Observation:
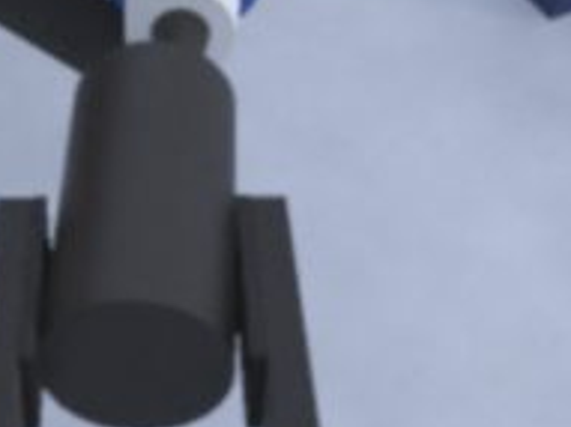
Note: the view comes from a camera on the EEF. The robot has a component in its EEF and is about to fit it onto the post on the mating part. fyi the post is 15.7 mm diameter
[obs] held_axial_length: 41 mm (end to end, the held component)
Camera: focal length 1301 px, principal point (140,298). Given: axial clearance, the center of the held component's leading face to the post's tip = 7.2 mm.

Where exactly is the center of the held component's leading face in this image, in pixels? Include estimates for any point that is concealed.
(154,107)
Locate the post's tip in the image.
(177,79)
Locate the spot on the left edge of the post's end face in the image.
(158,77)
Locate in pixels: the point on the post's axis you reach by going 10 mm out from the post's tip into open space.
(175,132)
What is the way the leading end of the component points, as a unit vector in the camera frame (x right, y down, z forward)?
[0.05, -0.72, 0.70]
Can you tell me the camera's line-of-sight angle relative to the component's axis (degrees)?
37
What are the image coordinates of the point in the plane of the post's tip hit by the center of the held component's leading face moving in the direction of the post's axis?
(157,69)
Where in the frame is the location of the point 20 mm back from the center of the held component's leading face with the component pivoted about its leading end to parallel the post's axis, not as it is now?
(146,226)
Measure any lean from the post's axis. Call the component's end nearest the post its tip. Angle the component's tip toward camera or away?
toward
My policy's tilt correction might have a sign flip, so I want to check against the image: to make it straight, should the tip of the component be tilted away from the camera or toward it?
The tip should be tilted toward the camera.
